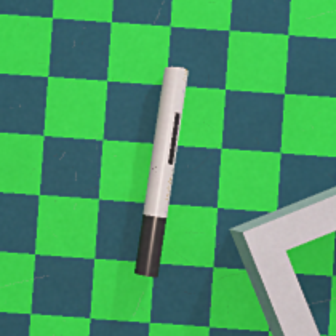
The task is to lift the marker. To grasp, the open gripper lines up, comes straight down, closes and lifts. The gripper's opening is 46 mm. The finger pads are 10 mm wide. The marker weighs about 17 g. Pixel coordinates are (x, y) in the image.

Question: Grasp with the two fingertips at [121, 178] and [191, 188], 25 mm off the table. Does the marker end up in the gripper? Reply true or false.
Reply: false
